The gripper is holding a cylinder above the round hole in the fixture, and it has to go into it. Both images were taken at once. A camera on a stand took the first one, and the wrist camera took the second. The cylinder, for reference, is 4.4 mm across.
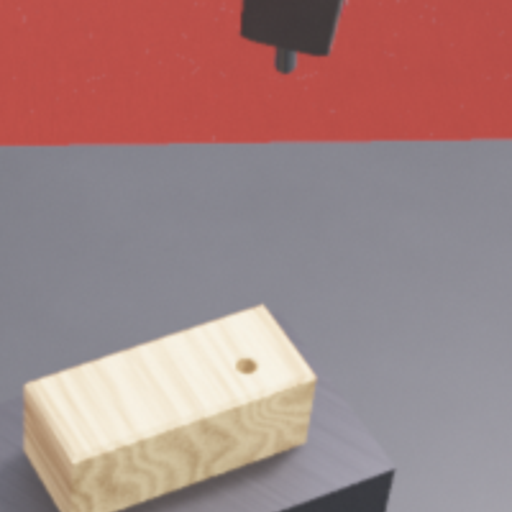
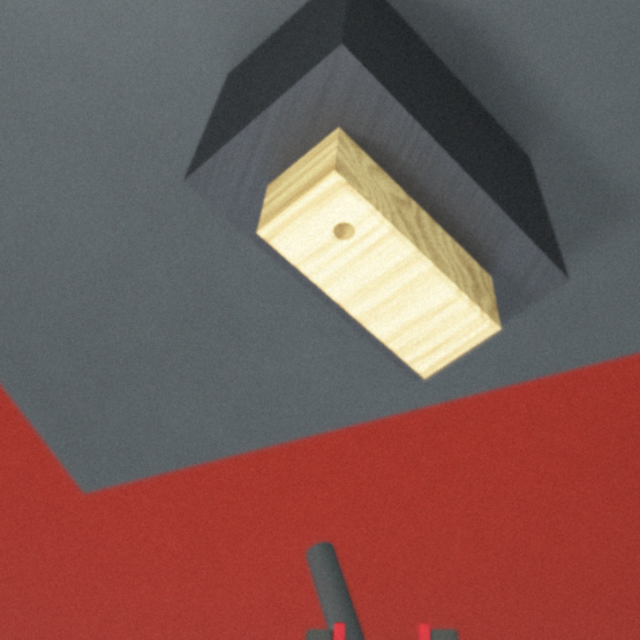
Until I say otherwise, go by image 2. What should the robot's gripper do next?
Swing the cylinder's tail end 18.8° left, pivoting on its tip. Then guide it straight in.
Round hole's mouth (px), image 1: (246, 364)
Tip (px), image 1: (285, 64)
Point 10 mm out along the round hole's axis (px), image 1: (250, 335)
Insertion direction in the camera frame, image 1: [-0.04, 0.65, 0.76]
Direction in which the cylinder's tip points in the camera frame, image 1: [0.06, 0.38, 0.92]
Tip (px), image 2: (320, 552)
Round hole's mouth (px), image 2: (344, 232)
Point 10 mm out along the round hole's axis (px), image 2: (342, 256)
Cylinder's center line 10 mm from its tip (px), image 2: (338, 611)
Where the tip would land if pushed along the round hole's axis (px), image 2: (343, 233)
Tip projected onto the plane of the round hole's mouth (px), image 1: (245, 364)
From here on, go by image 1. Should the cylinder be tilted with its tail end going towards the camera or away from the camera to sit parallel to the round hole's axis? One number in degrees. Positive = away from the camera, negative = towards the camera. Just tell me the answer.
18.7
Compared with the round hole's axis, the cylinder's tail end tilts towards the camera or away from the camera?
Towards
